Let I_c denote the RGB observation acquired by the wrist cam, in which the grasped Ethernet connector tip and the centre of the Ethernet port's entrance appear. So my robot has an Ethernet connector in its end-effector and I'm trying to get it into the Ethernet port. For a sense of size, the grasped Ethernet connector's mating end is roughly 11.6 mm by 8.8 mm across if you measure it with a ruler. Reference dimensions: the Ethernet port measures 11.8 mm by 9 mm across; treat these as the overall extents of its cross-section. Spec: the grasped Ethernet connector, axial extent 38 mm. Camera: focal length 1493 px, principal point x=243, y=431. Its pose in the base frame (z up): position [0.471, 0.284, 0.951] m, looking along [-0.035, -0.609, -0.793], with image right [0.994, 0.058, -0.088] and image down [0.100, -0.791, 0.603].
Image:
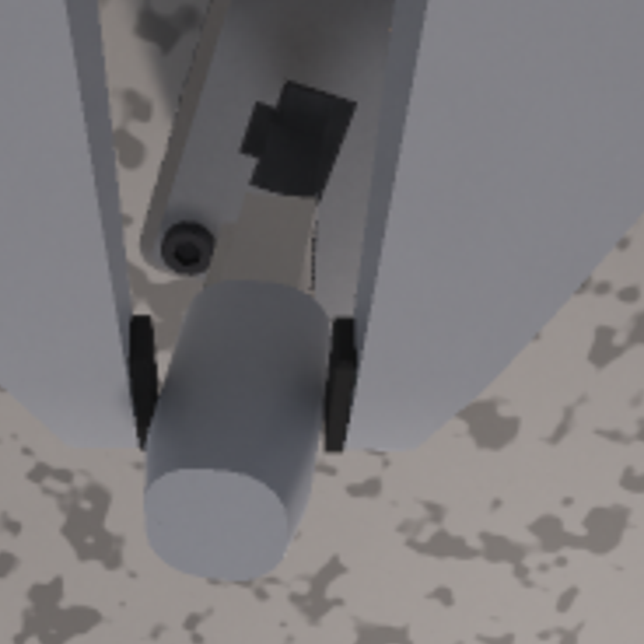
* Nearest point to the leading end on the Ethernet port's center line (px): x=288, y=250
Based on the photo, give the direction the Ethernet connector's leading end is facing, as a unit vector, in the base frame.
[0.06, 0.05, -1.00]
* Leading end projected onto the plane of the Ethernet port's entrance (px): x=295, y=141
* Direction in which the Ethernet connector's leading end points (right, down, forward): [0.15, -0.64, 0.76]
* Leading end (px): x=280, y=247
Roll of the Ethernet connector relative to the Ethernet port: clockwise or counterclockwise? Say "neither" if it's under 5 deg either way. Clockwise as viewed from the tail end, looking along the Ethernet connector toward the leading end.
Counterclockwise
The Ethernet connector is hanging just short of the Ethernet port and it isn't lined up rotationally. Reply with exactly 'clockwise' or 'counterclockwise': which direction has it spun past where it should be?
counterclockwise
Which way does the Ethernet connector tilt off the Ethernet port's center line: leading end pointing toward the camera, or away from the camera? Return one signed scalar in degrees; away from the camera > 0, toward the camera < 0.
-3
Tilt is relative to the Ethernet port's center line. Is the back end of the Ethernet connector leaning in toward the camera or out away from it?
away
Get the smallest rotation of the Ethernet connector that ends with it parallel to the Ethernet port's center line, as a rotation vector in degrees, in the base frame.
[-3, 3, 0]
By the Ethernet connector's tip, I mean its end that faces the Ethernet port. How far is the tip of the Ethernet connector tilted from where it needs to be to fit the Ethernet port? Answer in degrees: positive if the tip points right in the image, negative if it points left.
+3°
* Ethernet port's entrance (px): x=302, y=144
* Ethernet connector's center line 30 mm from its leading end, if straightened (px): x=254, y=441
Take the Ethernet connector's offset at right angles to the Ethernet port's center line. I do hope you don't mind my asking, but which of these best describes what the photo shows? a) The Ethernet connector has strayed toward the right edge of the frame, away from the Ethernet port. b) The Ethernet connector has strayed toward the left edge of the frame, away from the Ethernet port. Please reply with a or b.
b
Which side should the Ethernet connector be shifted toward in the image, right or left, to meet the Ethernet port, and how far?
Right, 1 mm
